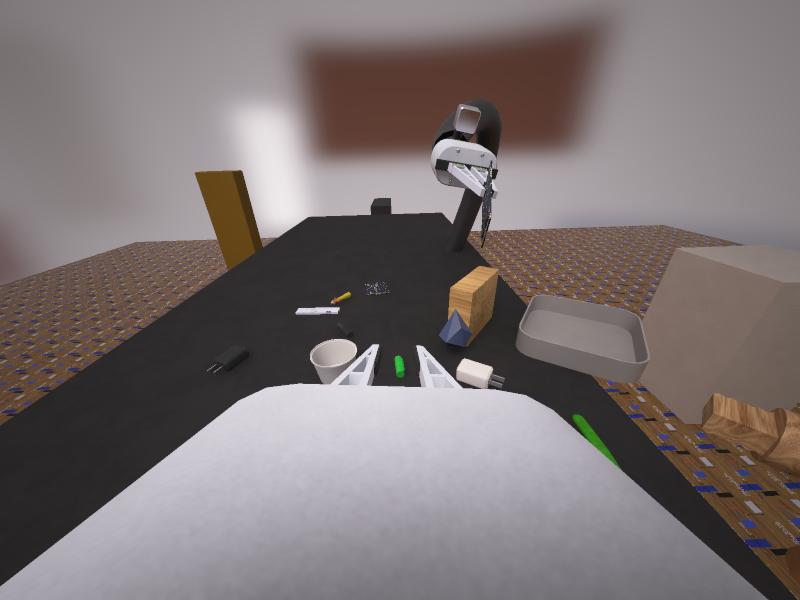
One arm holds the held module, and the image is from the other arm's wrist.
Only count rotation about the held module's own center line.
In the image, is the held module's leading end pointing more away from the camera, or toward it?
toward
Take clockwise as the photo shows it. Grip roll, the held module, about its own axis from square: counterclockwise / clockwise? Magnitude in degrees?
counterclockwise, 15.8 degrees
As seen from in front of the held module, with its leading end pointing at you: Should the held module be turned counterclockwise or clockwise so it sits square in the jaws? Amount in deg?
clockwise, 15.8 degrees
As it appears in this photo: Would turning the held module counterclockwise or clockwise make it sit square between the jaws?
clockwise
